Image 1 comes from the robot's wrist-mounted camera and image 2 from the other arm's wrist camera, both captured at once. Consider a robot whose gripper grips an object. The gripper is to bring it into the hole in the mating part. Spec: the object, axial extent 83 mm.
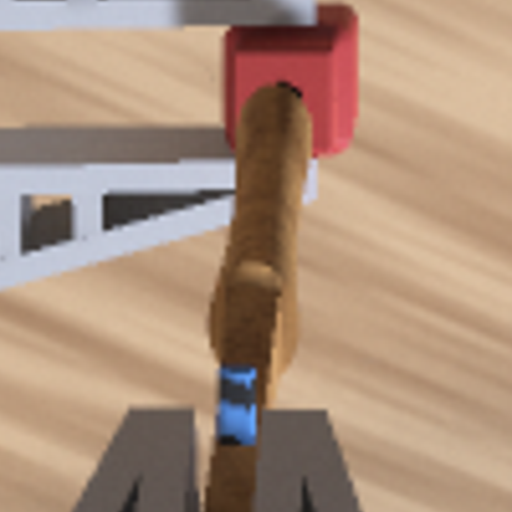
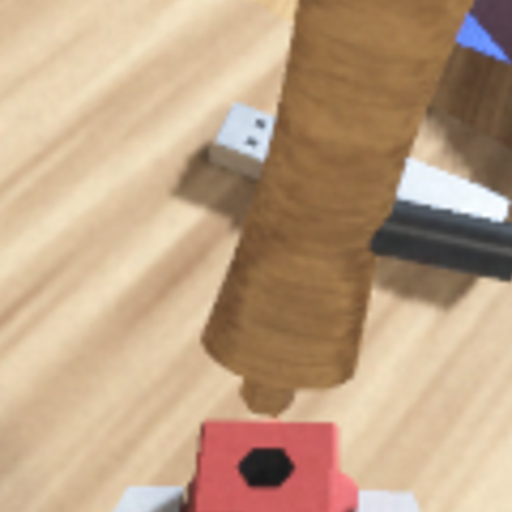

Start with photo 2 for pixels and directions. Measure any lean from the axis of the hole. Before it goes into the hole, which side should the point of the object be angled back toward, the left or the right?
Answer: It should be angled back toward the right.
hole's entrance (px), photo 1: (282, 102)
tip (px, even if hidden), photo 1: (276, 118)
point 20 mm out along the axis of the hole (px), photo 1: (264, 143)
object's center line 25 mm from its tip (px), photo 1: (263, 237)
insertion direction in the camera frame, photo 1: [0.04, -0.21, 0.98]
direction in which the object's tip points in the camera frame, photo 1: [0.00, -0.43, 0.90]
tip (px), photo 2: (265, 399)
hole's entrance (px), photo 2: (266, 467)
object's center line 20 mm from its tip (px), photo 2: (326, 191)
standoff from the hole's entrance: 7.3 mm
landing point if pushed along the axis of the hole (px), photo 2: (268, 466)
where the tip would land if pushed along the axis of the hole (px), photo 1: (282, 104)

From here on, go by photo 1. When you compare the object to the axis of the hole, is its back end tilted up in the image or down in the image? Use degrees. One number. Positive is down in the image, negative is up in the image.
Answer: 13

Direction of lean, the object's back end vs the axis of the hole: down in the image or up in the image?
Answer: down

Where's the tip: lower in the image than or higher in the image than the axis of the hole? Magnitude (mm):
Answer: 0.2 mm lower
